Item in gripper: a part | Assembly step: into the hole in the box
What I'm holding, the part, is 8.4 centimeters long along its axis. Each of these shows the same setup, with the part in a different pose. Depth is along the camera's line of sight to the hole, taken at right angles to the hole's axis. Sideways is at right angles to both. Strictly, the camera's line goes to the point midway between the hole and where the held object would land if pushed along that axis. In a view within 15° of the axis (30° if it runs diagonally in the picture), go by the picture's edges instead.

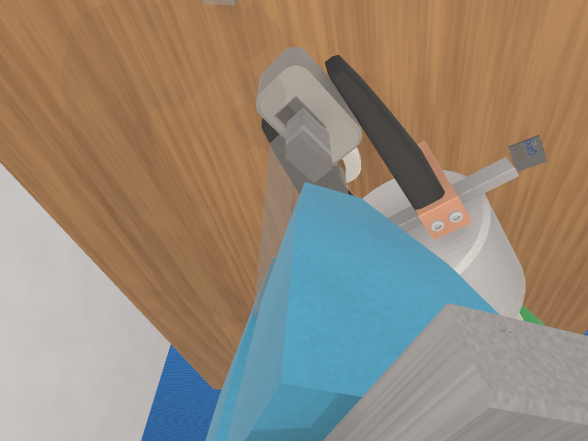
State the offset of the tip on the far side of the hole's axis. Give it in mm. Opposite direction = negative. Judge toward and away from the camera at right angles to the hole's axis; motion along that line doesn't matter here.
1

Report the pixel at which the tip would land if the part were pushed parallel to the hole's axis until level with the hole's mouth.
[307, 123]

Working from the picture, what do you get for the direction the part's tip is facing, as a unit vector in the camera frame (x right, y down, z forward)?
[0.03, -0.64, 0.76]

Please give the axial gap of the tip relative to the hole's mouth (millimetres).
2 mm

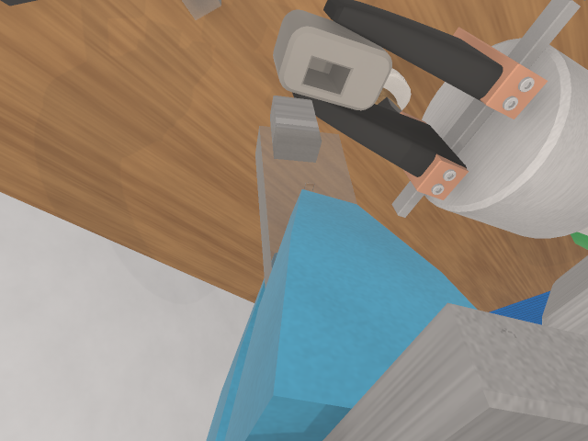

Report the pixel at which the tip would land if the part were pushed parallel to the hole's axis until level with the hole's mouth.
[286, 93]

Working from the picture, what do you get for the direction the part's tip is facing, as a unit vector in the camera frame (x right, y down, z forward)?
[-0.08, -0.72, 0.69]

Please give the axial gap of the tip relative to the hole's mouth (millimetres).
12 mm

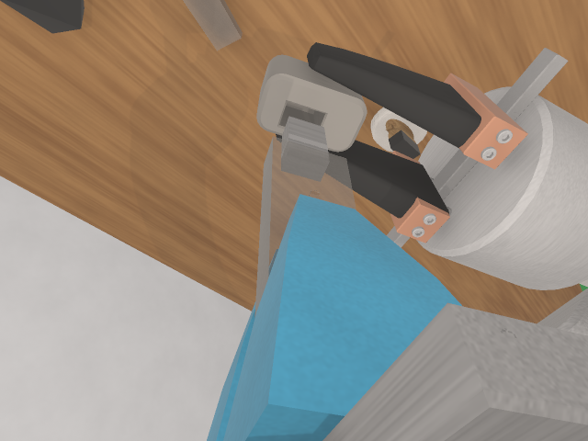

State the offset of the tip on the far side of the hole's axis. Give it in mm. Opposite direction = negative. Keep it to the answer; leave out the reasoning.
0

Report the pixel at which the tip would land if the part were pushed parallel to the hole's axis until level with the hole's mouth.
[302, 120]

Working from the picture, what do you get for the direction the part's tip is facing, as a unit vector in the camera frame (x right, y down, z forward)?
[0.00, -0.62, 0.78]

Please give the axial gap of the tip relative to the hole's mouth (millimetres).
9 mm

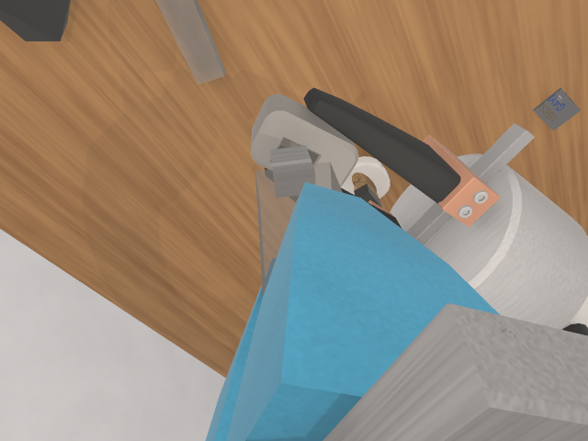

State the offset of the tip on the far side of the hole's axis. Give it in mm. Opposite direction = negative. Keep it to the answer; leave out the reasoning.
-2

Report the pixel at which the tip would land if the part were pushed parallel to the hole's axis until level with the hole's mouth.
[288, 155]

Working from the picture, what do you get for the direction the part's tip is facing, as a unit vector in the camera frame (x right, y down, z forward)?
[-0.08, -0.50, 0.87]

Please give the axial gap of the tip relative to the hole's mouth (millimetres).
2 mm

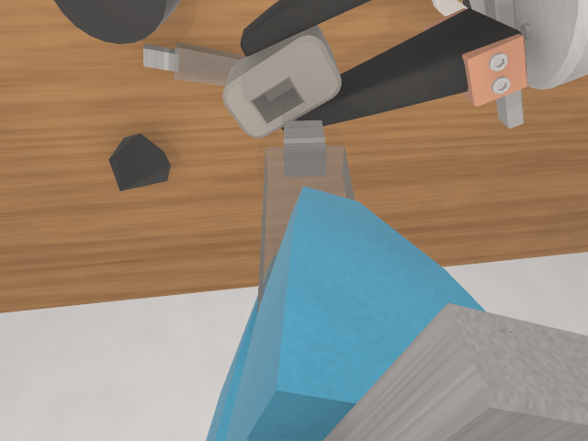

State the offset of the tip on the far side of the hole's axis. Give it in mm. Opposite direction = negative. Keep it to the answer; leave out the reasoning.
9

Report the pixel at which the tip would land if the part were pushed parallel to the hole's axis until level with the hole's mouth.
[302, 127]

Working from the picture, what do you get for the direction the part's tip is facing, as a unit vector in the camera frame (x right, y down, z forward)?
[0.00, -0.62, 0.78]

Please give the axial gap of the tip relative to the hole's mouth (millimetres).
2 mm

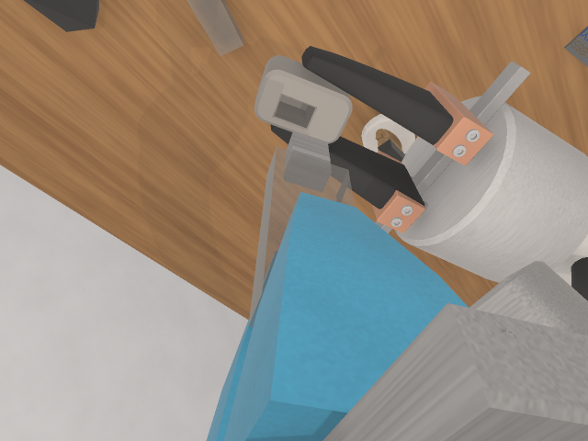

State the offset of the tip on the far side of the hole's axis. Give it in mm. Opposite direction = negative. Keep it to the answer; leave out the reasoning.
2

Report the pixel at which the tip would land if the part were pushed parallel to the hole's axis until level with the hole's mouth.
[305, 116]

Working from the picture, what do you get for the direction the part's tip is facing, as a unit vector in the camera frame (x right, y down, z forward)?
[0.03, -0.55, 0.83]

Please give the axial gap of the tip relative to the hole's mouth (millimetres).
28 mm
